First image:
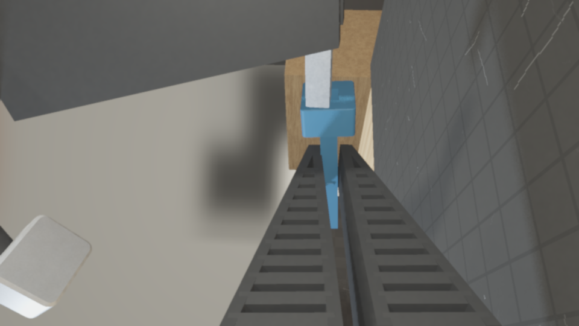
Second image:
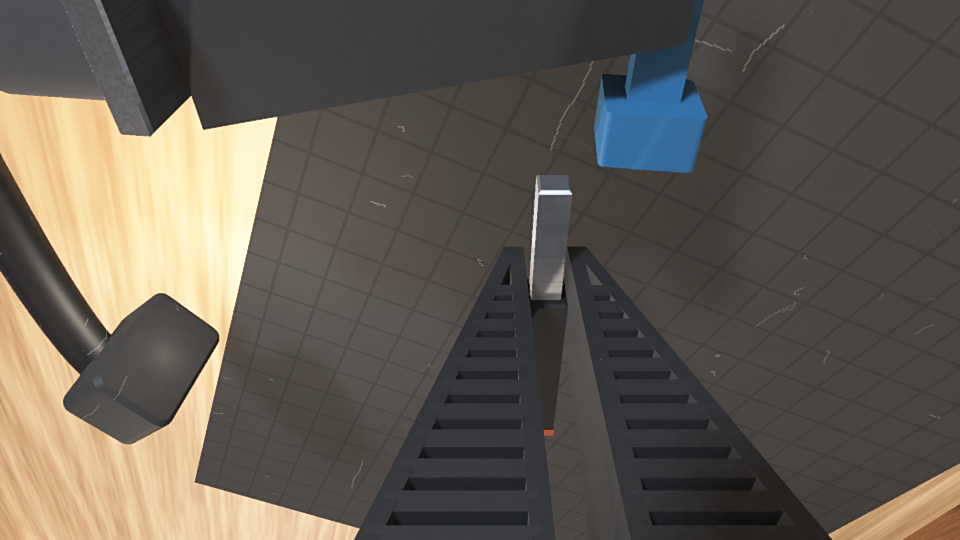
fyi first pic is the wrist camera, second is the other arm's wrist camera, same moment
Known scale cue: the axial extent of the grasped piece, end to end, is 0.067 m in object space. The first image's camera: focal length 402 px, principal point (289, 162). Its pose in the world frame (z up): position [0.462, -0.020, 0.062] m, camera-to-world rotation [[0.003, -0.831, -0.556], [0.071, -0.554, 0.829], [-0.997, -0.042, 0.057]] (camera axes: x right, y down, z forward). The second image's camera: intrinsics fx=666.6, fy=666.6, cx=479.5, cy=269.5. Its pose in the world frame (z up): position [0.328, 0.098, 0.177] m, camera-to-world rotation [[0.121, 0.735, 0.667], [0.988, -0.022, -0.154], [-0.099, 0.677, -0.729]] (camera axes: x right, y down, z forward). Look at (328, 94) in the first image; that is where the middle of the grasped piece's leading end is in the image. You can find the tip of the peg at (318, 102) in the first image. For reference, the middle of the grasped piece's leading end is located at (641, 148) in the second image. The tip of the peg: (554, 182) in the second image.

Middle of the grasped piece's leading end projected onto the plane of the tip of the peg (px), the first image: (328, 75)
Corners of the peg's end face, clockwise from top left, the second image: (539, 175), (566, 175), (569, 190), (541, 190)

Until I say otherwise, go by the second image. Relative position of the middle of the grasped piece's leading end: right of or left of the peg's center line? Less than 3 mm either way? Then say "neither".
Right

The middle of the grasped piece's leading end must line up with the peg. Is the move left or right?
Left
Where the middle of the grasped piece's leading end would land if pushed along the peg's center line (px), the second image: (635, 179)

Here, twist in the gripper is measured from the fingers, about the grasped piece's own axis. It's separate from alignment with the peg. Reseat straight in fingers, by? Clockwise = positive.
+4°

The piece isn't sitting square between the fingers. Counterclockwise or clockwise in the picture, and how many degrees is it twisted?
Counterclockwise, 4°

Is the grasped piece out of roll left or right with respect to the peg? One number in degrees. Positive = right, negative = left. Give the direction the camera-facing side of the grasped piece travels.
-5
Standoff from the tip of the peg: 8 mm

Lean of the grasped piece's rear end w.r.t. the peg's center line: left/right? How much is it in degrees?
Right, 1°

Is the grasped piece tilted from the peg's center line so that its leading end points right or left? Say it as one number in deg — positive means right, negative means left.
-1

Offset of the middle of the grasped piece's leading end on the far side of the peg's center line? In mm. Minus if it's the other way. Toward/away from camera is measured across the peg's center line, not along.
5

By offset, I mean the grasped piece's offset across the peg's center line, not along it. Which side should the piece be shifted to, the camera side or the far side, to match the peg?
The camera side, 5 mm.
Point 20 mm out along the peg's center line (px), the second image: (561, 94)
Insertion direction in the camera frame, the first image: [-0.04, -0.76, -0.65]
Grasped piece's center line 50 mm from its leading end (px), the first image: (330, 193)

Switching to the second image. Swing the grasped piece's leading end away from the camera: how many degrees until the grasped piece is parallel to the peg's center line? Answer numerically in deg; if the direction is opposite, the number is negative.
3

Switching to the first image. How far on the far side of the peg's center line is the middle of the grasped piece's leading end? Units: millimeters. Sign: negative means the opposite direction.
17

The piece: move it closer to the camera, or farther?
Closer
